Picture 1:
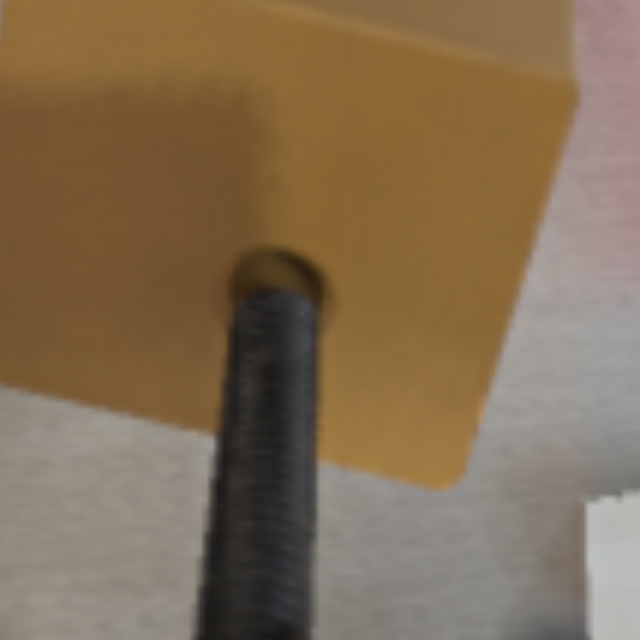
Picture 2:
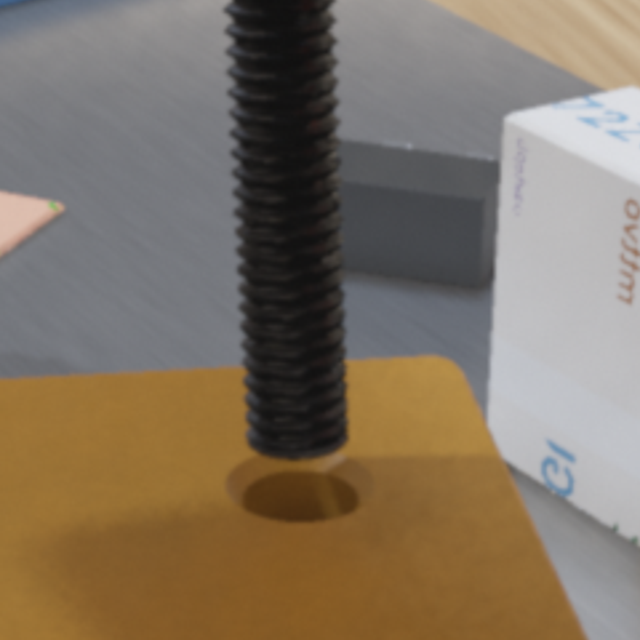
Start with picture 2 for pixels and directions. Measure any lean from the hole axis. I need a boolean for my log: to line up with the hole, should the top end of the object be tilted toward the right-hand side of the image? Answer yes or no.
yes
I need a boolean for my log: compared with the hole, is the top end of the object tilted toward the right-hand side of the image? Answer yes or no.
no
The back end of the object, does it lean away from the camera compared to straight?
Yes
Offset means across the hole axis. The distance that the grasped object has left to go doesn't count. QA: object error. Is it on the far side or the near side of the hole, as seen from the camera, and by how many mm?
Far side, 0.7 mm
